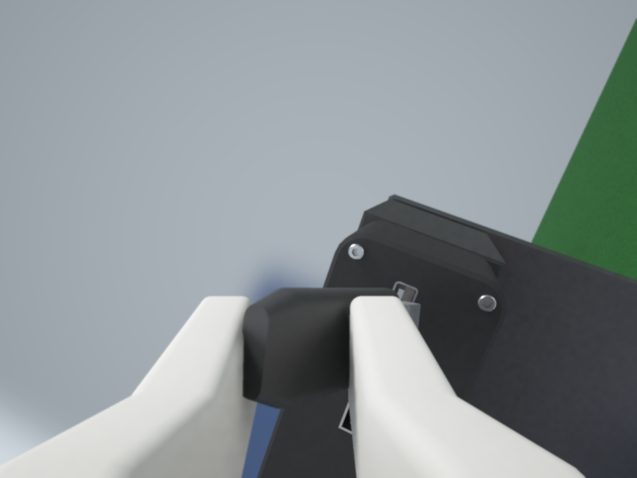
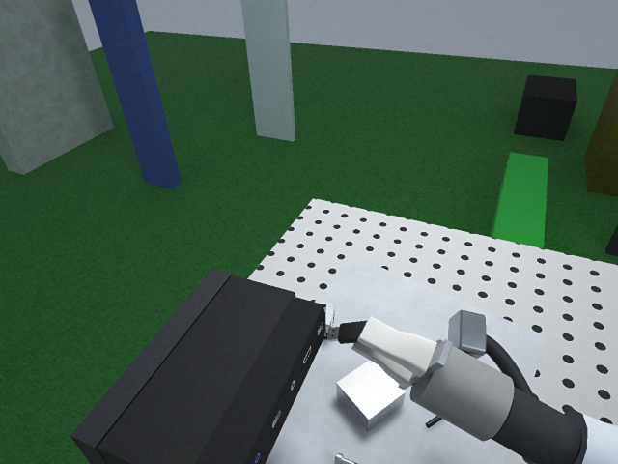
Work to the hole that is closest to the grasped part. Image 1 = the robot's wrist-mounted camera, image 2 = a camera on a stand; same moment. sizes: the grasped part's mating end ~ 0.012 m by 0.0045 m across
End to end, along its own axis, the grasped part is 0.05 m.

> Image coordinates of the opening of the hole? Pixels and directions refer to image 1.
(398, 308)

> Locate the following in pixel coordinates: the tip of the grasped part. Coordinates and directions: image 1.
(409, 328)

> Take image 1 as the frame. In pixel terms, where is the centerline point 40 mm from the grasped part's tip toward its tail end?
(295, 345)

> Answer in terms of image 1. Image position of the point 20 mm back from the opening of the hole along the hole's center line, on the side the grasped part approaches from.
(388, 336)

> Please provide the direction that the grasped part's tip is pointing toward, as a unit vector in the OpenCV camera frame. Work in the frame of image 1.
[0.63, 0.09, 0.77]

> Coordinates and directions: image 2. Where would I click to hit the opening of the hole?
(320, 328)

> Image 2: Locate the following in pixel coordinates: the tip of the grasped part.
(328, 334)

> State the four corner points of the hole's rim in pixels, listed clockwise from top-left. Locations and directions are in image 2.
(322, 321), (322, 325), (317, 335), (317, 332)

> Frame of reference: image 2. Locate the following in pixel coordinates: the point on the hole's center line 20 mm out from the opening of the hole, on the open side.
(341, 335)

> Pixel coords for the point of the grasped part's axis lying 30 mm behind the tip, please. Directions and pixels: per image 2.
(358, 331)

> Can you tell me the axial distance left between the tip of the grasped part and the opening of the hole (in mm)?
8.4 mm

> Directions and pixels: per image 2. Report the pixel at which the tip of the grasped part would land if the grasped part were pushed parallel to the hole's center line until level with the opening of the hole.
(320, 332)

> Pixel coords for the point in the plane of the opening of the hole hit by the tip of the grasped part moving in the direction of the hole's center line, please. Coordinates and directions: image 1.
(412, 316)

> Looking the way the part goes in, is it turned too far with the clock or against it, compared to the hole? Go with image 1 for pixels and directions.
Against it

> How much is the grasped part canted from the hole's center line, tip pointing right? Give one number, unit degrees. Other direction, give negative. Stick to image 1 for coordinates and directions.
+25

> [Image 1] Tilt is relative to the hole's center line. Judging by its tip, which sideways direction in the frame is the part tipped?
Right

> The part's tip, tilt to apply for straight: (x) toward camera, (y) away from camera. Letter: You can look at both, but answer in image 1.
x

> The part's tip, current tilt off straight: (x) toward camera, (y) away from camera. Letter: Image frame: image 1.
y

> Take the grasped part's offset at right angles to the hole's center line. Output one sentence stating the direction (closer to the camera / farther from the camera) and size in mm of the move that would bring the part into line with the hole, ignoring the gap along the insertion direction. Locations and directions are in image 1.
Move it 0.9 mm closer to the camera.

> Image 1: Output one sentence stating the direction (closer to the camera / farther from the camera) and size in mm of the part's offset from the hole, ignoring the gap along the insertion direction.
The part is 0.9 mm farther from the camera.

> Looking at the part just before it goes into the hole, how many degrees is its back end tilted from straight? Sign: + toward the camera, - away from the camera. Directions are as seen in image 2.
+19°
